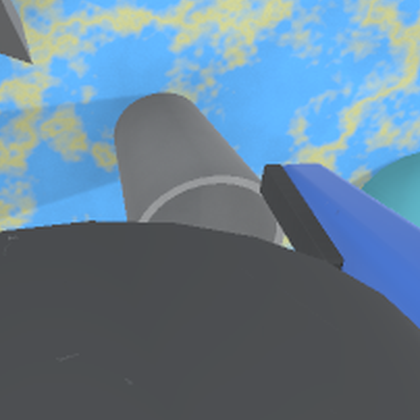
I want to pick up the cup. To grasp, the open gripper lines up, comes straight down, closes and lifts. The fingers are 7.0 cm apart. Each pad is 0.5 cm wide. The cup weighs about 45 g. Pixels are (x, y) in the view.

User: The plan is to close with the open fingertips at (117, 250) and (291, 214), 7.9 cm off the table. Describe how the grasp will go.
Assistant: It's held firmly, and lifts cleanly.
